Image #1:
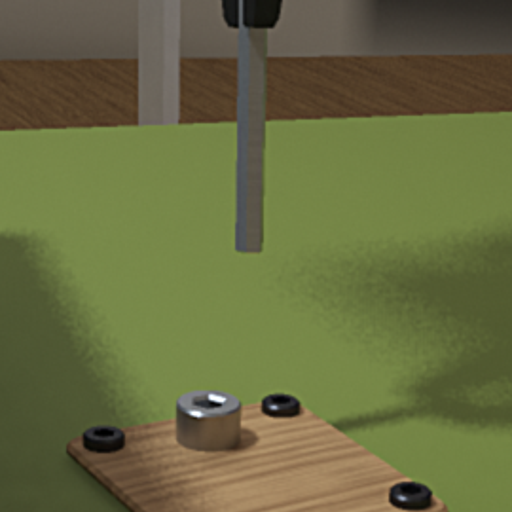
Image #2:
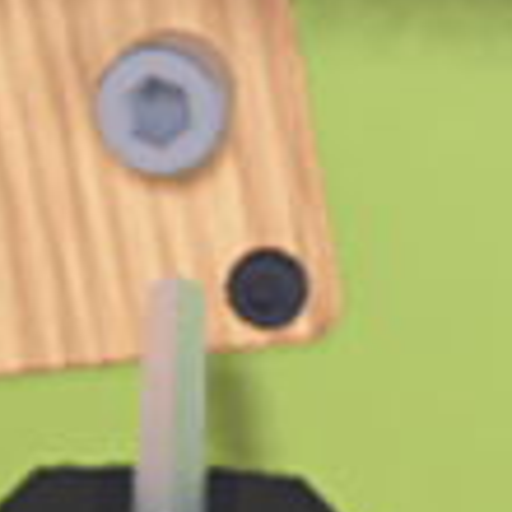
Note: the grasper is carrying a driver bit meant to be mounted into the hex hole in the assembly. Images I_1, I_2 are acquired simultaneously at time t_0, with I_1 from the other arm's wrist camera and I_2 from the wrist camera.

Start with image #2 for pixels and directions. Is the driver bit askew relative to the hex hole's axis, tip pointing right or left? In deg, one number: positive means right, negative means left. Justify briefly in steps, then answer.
Tip at (175, 301)
30 mm back along its center line: (169, 464)
If it were straight, that would be at (84, 439)
The difference has a component of 84.9 px right
At about 15.65 px/mm, that's 84.9 / 15.65 = 5.4 mm
Its rear end leans asin(5.4 / 30) = 10° that way, so its tip points left
So: -10
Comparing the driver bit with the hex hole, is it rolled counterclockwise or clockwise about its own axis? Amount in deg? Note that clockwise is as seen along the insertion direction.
12 deg clockwise
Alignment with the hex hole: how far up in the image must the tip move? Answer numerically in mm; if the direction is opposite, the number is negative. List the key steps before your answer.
Tip at (175, 301), hex hole at (156, 111)
Gap along the axis ≈ 23.4 mm
Pushed straight in, it lands at (231, 216)
Its miss has a component of 99.7 px down in the image
Scale that way ≈ 12.11 px/mm
Offset = 99.7 / 12.11 = 8.2 mm
So: +8.2
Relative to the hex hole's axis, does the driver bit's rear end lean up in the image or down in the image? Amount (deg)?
3 deg down
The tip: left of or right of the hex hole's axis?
right
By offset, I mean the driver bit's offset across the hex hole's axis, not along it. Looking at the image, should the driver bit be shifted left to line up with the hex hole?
Yes
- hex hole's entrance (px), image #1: (208, 401)
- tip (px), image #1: (249, 252)
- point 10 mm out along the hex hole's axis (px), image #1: (210, 345)
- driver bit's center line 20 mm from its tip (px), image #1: (251, 127)
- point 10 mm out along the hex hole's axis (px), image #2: (131, 141)
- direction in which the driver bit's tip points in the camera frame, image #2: [0.09, -0.33, 0.94]
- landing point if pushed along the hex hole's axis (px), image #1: (244, 383)
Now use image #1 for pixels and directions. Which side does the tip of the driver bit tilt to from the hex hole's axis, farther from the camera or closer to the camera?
closer
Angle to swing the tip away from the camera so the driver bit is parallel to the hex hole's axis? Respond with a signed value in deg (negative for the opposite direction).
+11
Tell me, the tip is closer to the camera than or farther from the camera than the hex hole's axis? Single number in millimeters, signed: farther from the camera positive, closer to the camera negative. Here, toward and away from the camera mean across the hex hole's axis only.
+8.5
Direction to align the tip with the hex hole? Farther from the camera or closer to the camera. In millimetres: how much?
8.5 mm closer
